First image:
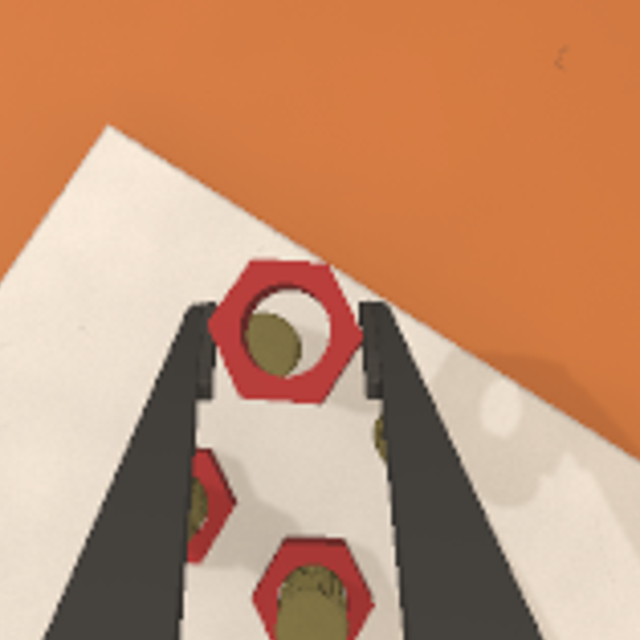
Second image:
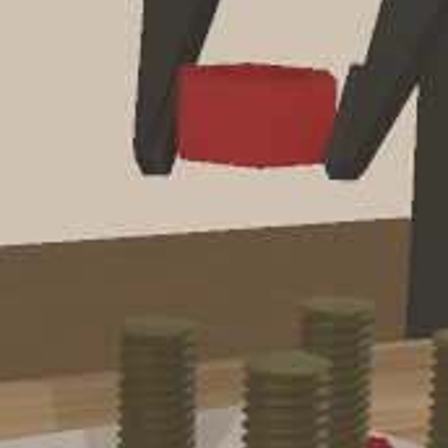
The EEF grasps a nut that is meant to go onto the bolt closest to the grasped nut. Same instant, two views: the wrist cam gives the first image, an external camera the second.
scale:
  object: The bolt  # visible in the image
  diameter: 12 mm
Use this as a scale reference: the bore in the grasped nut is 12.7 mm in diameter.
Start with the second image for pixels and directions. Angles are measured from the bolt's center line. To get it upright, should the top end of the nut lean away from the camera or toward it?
away
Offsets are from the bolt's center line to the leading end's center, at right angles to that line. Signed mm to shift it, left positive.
-5 mm
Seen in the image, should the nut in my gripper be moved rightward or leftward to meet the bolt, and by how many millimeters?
Rightward, 5 mm
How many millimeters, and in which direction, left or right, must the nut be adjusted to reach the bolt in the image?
5 mm, right
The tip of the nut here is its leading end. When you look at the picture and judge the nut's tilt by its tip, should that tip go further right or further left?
The tip should go further right.
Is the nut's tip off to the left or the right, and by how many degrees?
The left, 2°
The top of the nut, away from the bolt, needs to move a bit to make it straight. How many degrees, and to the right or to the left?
2° to the left
